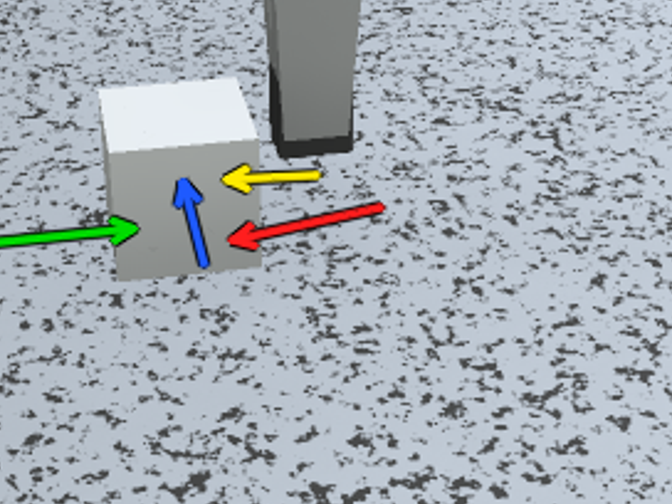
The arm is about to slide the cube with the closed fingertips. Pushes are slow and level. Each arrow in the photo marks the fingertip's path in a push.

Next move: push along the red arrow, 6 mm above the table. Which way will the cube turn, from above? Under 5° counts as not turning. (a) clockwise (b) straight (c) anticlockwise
a
